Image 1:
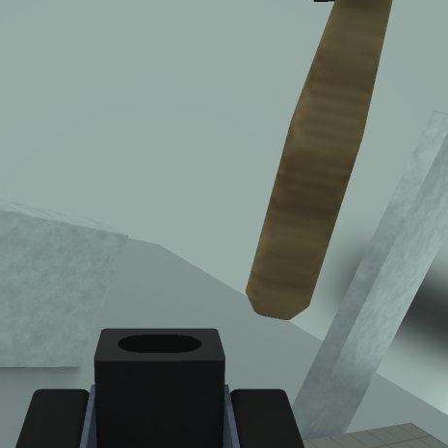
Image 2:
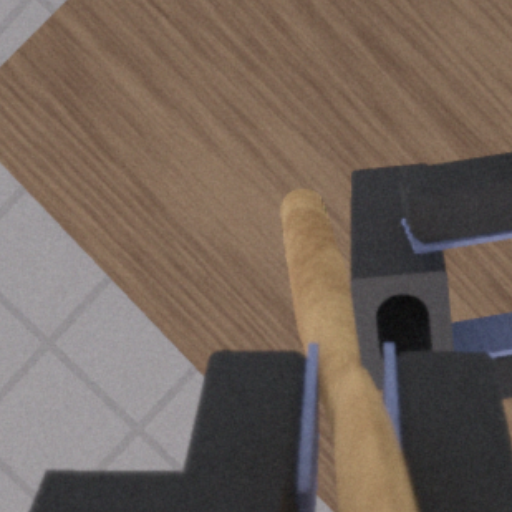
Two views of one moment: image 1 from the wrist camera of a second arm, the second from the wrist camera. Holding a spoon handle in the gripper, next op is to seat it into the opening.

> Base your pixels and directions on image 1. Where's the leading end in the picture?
(272, 313)
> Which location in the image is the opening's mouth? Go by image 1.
(159, 343)
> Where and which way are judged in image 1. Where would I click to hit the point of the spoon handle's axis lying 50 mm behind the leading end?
(339, 84)
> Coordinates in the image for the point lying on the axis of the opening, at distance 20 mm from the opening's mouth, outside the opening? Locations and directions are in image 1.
(159, 246)
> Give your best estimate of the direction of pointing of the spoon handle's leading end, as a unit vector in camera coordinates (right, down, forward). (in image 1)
[-0.18, 0.90, 0.40]
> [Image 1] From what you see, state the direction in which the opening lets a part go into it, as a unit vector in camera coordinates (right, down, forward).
[0.00, 0.96, 0.28]
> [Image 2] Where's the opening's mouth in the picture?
(404, 332)
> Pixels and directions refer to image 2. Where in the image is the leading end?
(303, 222)
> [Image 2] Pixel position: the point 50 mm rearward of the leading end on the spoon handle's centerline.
(326, 320)
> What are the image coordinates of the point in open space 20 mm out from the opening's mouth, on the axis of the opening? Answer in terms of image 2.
(409, 396)
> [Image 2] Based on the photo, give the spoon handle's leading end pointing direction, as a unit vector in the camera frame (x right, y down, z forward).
[-0.10, -0.19, 0.98]
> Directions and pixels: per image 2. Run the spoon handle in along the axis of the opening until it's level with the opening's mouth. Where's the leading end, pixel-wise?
(303, 220)
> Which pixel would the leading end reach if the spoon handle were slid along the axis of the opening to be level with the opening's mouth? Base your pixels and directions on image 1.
(272, 318)
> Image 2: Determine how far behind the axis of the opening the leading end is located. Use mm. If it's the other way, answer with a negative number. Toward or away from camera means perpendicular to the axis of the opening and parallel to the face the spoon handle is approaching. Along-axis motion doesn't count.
-23.7
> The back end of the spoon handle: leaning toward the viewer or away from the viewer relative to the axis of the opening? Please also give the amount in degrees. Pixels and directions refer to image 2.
Toward, 11°
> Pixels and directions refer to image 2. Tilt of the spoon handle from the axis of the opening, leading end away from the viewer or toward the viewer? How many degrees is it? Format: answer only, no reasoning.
Away, 11°
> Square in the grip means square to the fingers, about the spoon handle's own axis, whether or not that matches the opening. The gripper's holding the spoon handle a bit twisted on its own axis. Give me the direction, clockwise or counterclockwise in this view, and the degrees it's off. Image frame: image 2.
Counterclockwise, 6°
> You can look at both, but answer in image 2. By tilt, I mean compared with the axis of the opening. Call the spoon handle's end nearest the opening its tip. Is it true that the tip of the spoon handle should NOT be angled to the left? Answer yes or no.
yes
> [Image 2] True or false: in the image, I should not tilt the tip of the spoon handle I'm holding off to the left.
True
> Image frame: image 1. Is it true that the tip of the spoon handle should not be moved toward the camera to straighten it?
No
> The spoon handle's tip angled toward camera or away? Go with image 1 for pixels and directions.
away
